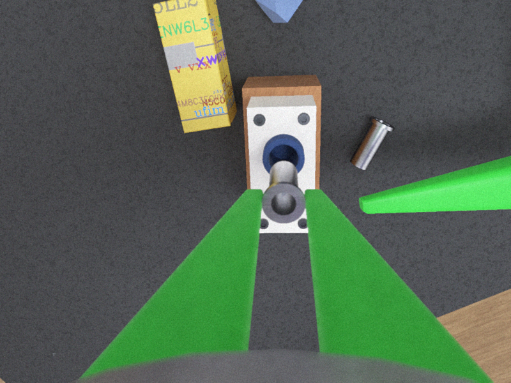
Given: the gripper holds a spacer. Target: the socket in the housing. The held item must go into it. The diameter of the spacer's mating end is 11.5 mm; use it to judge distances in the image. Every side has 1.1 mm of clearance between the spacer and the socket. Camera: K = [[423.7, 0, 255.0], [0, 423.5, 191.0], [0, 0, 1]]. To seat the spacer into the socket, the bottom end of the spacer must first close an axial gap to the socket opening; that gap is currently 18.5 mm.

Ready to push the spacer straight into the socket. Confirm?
Yes. It's lined up and straight, so slide it straight in.

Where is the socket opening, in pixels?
[283, 159]

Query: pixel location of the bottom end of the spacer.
[283, 174]

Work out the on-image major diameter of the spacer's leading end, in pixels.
28 px

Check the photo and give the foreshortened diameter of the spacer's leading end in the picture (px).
26 px

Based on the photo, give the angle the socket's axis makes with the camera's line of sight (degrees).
19°

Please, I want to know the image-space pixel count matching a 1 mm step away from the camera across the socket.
2.1

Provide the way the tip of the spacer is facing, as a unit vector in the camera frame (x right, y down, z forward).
[0.06, -0.39, 0.92]

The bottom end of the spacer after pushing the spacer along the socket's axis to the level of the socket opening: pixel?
[283, 159]

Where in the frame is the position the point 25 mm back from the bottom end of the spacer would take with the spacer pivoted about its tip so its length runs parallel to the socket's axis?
[283, 199]
